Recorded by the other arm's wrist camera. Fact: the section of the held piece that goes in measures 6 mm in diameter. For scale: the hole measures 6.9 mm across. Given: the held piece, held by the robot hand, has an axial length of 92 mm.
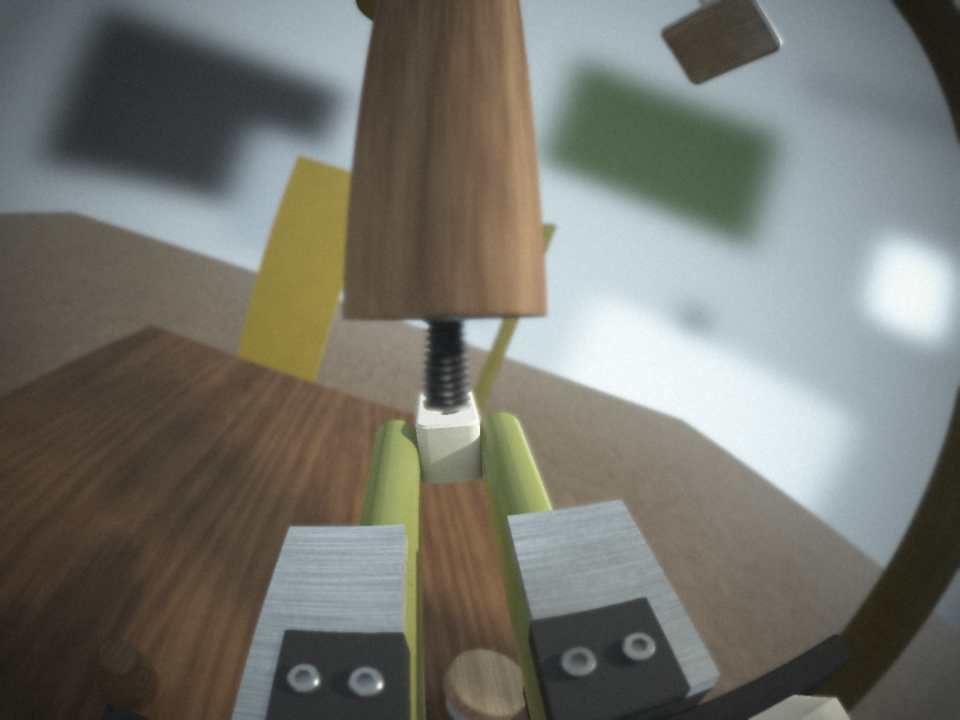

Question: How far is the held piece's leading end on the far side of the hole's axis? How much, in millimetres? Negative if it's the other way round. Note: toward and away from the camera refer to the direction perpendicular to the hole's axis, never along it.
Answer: -55.0
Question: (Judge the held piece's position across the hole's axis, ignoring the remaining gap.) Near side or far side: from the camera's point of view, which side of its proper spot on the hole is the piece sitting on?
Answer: Near side
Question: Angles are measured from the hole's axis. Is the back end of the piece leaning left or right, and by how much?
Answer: Right, 3°
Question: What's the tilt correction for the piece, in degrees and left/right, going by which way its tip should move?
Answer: 3° right
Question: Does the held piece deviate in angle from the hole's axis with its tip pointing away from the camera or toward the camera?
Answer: Toward
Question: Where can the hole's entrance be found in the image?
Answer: [447, 409]
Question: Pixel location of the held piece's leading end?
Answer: [446, 407]
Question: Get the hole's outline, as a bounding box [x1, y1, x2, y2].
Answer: [434, 405, 460, 414]
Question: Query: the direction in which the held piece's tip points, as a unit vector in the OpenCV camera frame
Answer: [0.01, 1.00, 0.07]
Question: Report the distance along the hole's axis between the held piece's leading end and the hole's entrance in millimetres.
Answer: 20.5 mm
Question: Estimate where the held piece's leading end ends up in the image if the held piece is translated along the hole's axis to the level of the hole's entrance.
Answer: [458, 541]
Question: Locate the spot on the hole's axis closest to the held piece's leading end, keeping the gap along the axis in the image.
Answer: [441, 332]
